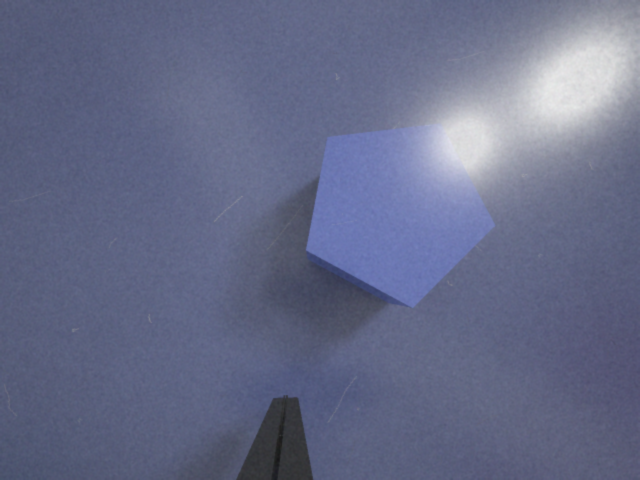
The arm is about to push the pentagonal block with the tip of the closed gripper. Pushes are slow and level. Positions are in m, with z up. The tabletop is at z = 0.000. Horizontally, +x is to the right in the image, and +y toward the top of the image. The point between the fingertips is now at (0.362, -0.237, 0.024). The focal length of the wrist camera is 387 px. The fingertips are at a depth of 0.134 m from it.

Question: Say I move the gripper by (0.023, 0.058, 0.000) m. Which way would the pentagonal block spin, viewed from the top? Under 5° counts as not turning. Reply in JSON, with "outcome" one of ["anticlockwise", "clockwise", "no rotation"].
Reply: {"outcome": "clockwise"}

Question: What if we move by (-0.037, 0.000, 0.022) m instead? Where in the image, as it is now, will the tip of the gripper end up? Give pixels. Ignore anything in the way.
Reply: (151, 432)

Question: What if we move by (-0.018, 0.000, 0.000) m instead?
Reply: (234, 408)
